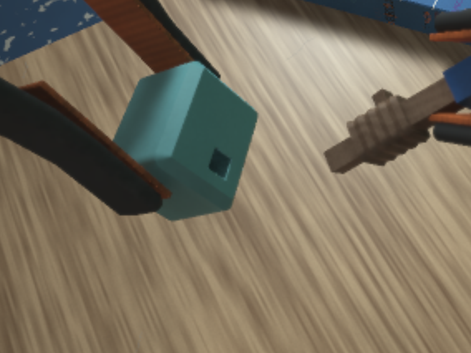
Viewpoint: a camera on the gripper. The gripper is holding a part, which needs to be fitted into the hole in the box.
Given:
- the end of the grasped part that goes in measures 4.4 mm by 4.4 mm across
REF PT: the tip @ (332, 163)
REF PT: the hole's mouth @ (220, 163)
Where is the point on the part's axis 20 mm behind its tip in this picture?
(418, 113)
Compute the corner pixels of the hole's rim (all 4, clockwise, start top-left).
(215, 147), (231, 159), (225, 179), (209, 167)
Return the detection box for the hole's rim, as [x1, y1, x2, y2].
[209, 147, 231, 179]
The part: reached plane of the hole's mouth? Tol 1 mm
No
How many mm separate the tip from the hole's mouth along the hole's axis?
22.3 mm
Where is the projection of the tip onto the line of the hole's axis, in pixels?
(310, 141)
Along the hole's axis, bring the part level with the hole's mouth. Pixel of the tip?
(244, 183)
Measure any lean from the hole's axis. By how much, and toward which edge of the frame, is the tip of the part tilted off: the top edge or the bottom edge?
16° toward the bottom edge
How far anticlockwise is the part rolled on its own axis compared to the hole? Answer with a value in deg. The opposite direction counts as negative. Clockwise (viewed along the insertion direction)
+27
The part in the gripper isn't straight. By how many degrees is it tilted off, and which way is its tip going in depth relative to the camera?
10°, tip toward the camera
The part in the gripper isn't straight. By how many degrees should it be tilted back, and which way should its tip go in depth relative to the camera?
10°, tip away from the camera
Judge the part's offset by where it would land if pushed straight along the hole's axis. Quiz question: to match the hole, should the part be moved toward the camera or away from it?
Toward it
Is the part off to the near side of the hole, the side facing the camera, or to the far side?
far
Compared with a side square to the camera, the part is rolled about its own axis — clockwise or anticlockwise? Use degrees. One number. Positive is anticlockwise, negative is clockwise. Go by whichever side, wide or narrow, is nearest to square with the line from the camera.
-19
